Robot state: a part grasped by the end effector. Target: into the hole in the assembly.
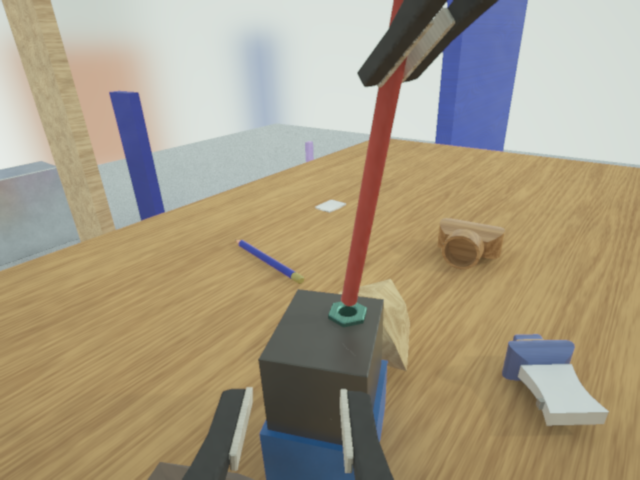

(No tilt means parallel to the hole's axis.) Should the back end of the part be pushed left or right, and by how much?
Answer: Left, 8.2°

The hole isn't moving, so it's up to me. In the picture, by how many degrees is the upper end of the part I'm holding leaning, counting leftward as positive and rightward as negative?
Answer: -8.2°

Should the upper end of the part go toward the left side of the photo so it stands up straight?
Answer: Yes

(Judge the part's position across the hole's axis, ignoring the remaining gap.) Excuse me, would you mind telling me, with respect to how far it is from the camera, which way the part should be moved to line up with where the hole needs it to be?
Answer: Farther from the camera

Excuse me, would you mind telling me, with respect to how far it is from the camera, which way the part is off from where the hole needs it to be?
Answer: Too near the camera

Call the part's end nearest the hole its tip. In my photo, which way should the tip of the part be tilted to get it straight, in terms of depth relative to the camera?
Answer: Toward the camera

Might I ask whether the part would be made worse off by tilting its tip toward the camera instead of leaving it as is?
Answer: No
